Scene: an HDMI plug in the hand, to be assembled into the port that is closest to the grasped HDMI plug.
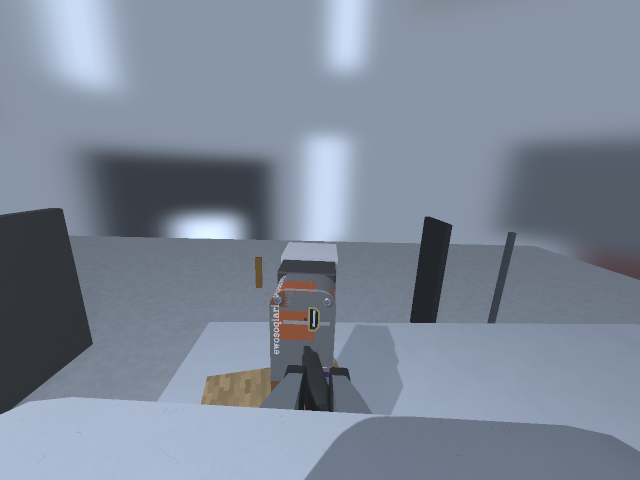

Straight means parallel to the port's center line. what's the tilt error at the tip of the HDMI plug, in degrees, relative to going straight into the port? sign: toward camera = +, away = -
-16°
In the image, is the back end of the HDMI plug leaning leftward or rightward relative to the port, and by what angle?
Rightward, 9°
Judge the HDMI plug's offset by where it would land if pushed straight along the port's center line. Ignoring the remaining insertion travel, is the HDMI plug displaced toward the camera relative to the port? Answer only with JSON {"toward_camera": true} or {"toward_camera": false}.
{"toward_camera": false}
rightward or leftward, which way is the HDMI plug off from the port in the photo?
leftward
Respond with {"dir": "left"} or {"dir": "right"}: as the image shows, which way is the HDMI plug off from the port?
{"dir": "left"}
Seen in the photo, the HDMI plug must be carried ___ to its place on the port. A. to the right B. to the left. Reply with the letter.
A
